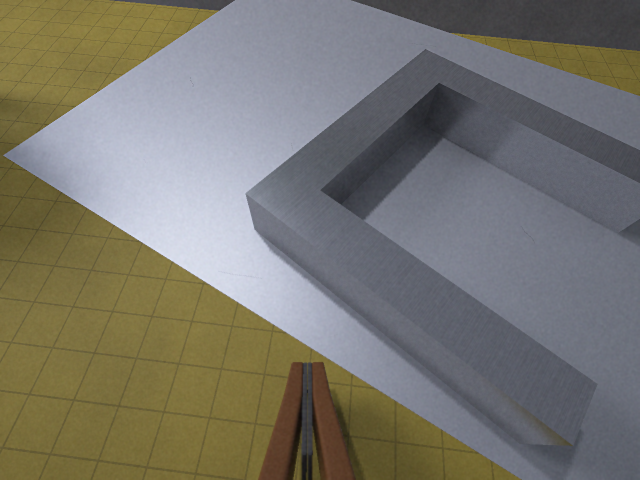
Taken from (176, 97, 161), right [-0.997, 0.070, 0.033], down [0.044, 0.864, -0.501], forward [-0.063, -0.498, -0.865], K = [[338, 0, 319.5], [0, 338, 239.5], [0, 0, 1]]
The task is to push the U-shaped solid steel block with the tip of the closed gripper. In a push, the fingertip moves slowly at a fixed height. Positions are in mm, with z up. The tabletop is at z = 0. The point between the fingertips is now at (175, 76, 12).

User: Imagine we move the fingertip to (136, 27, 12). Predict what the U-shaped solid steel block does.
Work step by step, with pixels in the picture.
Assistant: The push goes from (307, 376) to (380, 264).
In the picture, it goes mostly up.
The center of mass is at (433, 183). Projected to the push's height, it's at (431, 188).
The push's line passes through the center of mass.
Pushing up, through the center of mass, slides it with almost no turn.
Answer: It slides along with almost no turn.

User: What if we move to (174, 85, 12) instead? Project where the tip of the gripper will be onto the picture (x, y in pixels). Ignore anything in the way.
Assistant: (310, 399)

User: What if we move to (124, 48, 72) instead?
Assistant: (467, 238)

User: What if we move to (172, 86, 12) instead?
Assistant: (315, 403)
